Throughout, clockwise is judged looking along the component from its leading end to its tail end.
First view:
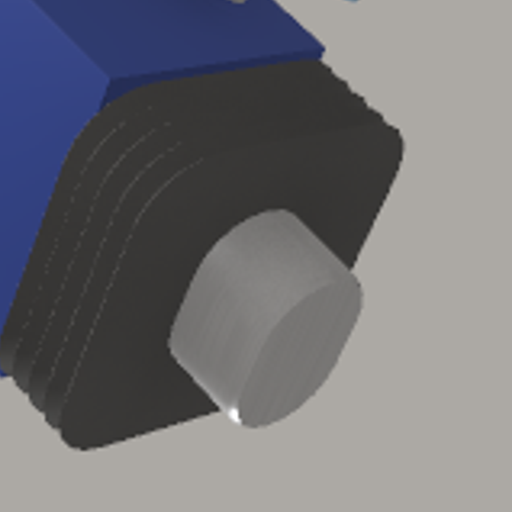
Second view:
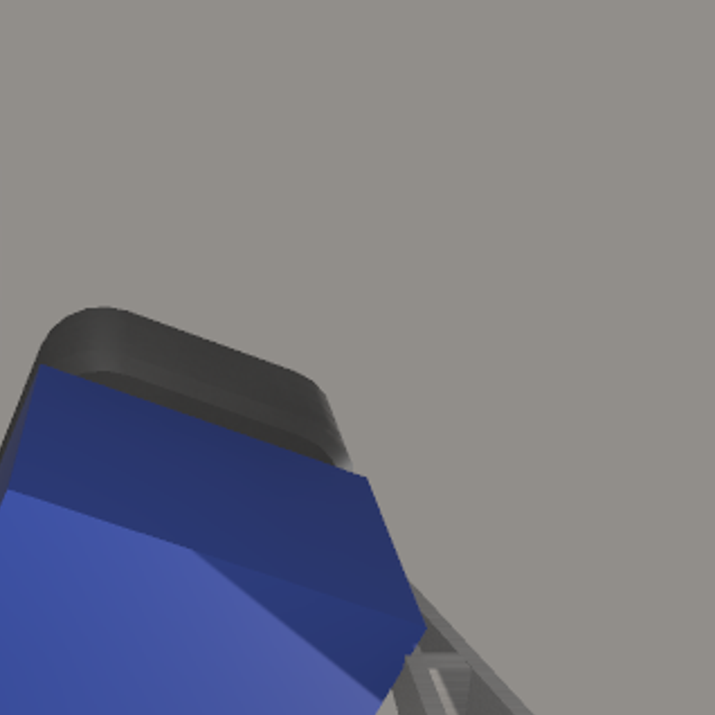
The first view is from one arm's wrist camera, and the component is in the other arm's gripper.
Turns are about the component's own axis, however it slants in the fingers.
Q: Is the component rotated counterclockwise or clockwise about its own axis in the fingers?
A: counterclockwise

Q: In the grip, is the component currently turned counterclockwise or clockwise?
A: counterclockwise
